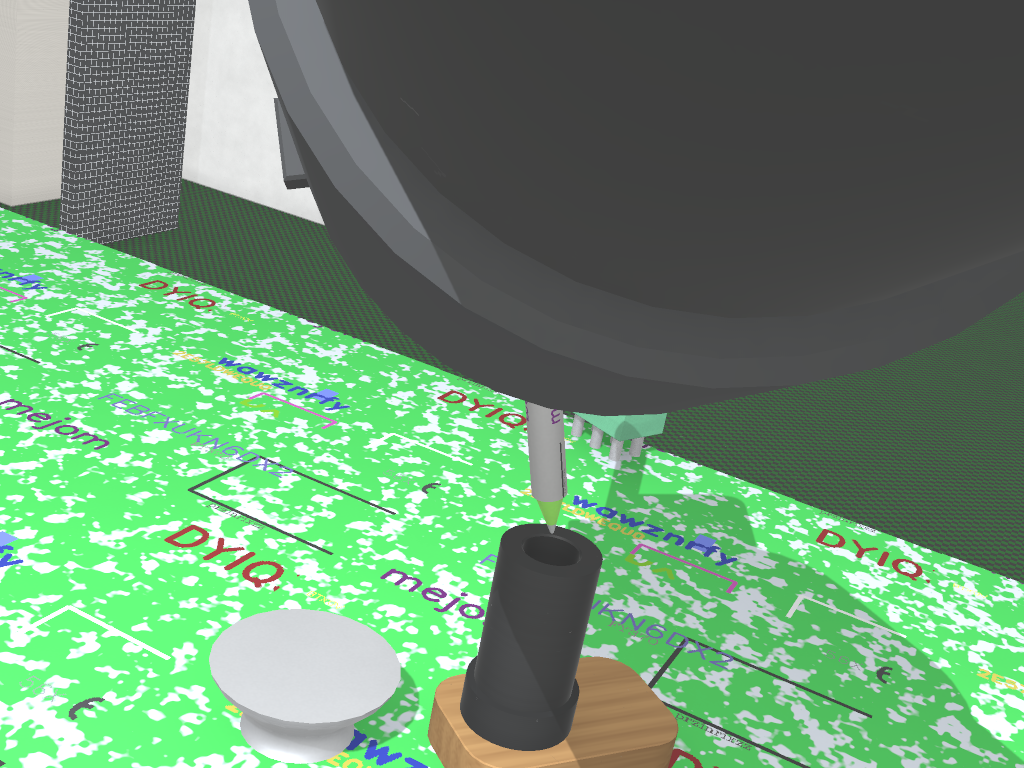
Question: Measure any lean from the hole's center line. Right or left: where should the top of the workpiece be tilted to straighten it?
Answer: right
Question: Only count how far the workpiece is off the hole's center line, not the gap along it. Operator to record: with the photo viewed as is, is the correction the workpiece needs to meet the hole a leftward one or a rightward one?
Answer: Rightward
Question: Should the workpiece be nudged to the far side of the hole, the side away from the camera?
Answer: No
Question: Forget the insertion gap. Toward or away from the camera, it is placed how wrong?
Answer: Too far away from the camera
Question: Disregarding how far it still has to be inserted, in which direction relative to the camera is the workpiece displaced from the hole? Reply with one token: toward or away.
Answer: away
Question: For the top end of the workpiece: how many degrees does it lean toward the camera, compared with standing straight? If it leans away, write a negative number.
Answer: +7.8°
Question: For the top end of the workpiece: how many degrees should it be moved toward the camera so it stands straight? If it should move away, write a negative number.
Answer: -7.8°
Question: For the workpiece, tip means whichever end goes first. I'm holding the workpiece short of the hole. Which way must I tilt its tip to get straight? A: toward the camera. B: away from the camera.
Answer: A
